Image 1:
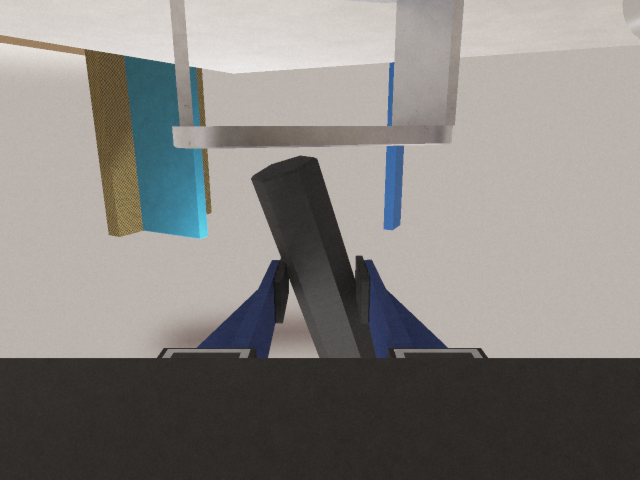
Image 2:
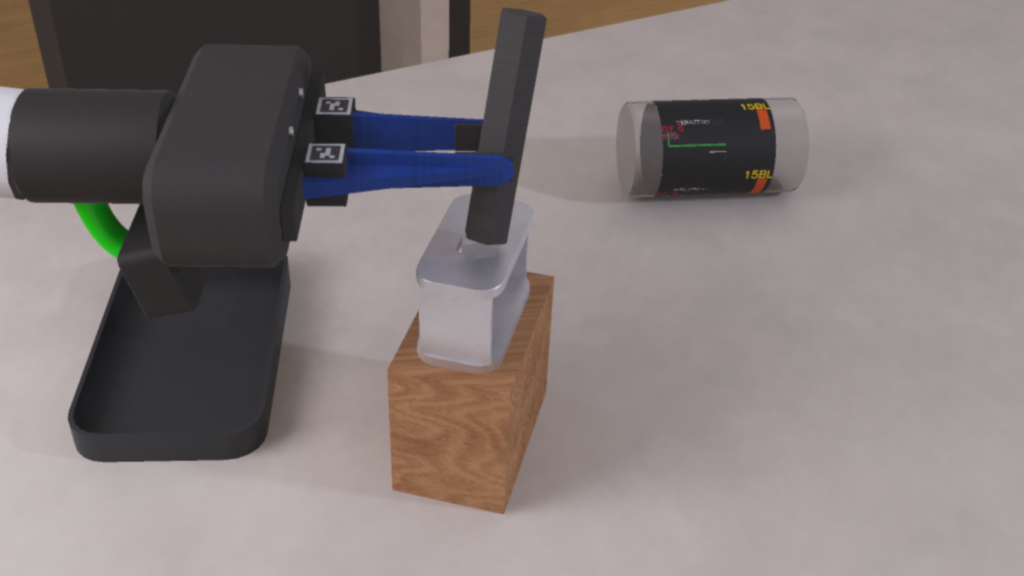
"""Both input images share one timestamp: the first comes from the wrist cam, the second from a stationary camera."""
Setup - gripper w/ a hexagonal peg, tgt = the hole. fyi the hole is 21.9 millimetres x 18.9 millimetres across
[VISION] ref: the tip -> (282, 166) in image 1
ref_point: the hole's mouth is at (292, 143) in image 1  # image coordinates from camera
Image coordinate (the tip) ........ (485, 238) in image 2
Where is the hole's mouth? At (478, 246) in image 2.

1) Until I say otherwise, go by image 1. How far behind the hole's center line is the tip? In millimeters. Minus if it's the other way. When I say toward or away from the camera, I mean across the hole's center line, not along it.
3
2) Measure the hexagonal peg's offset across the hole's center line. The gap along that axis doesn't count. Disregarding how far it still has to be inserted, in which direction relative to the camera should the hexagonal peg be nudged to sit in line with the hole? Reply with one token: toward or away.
toward
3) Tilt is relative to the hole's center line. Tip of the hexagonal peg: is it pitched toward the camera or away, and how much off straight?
Toward, 7°
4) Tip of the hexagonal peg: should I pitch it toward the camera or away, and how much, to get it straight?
Away, 7°
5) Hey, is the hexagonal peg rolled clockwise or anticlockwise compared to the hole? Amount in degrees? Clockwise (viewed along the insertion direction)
18 deg anticlockwise
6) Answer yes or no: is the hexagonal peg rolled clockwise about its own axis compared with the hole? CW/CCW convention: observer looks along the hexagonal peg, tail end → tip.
no
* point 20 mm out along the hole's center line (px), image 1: (293, 211)
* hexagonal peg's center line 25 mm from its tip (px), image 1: (308, 239)
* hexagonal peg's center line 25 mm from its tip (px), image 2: (494, 185)
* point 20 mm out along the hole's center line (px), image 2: (479, 209)
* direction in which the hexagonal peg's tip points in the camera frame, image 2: [-0.17, 0.93, 0.33]
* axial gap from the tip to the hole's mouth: 7 mm
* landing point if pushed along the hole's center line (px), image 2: (485, 250)
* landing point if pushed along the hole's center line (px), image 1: (282, 143)
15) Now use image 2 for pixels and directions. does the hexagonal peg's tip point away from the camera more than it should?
no
